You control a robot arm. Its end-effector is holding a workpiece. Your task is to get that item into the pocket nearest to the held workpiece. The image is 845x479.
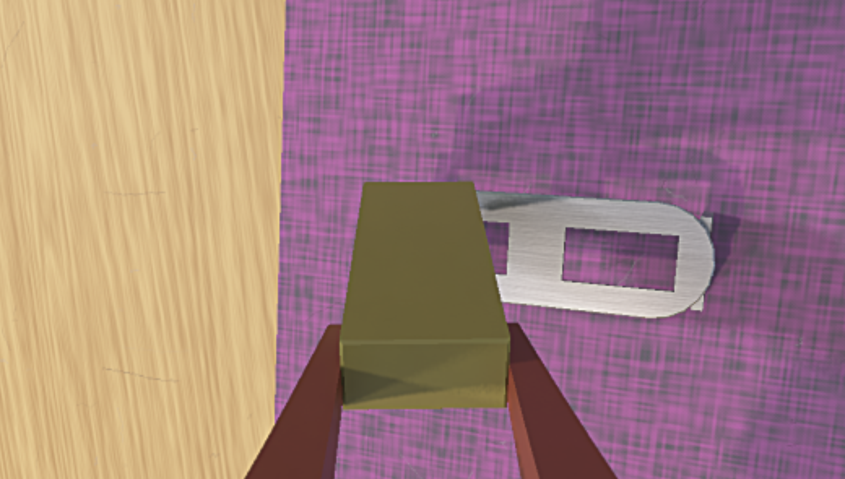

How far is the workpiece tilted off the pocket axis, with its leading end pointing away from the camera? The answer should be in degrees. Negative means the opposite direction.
18
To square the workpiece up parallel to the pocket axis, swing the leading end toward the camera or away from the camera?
toward
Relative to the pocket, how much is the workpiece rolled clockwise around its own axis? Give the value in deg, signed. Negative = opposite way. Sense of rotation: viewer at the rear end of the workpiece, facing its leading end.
0
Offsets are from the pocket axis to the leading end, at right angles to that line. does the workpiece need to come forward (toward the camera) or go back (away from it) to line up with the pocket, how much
forward, 2.8 mm
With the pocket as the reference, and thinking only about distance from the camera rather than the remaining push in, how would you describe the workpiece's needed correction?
Closer to the camera
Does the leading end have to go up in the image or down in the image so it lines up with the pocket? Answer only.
down
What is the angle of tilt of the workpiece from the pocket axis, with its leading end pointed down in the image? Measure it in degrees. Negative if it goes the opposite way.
-21
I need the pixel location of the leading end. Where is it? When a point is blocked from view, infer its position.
(418, 206)
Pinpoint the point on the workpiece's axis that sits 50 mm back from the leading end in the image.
(421, 283)
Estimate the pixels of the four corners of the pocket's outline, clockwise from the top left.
(410, 215), (509, 222), (506, 275), (408, 266)
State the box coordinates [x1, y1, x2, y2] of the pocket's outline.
[408, 215, 509, 275]
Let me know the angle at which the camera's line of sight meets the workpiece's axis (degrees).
20°
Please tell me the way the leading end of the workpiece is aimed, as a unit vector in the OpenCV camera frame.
[-0.01, -0.43, 0.90]
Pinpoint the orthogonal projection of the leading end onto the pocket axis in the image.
(436, 250)
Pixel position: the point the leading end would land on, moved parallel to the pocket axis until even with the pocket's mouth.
(441, 203)
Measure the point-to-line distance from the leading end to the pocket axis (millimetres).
13.4 mm
